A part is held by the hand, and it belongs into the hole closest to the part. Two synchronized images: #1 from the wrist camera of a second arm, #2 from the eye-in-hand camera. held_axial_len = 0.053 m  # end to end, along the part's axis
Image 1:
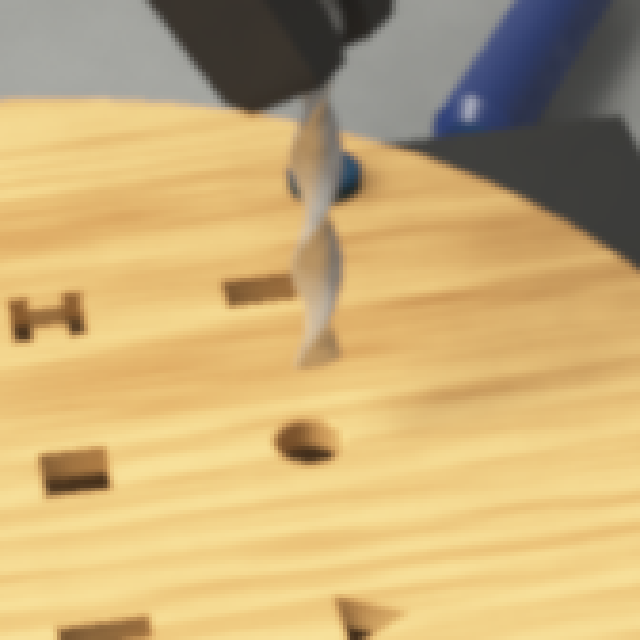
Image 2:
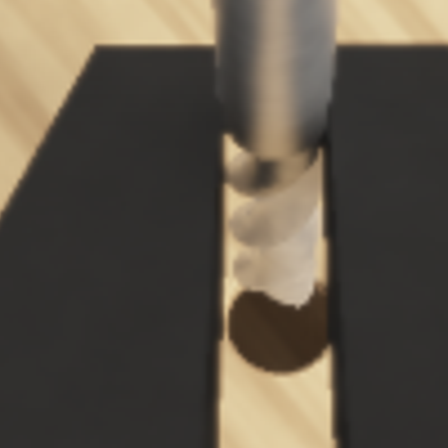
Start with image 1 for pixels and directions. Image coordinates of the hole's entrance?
(309, 440)

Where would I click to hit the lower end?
(317, 360)

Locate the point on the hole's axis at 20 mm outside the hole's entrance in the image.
(307, 208)

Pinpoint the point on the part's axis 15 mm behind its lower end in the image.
(315, 179)

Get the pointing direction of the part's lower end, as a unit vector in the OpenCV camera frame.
[0.05, 0.76, 0.64]

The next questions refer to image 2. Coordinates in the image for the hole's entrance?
(280, 317)

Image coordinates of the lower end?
(274, 276)

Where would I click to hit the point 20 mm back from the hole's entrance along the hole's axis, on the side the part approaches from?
(280, 228)

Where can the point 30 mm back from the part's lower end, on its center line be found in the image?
(274, 103)

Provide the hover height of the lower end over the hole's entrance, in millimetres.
7.3 mm

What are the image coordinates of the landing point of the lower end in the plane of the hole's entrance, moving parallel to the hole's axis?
(274, 305)

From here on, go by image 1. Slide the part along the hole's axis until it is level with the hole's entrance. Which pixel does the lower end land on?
(318, 440)

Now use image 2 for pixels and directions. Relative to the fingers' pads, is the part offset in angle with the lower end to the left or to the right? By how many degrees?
left, 0.1 degrees

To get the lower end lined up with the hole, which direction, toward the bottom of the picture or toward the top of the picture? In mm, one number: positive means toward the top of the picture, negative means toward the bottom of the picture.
-0.6

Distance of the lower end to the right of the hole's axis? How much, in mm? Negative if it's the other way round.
-0.3

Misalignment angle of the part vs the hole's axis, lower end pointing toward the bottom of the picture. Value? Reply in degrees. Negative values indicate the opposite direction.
0.0
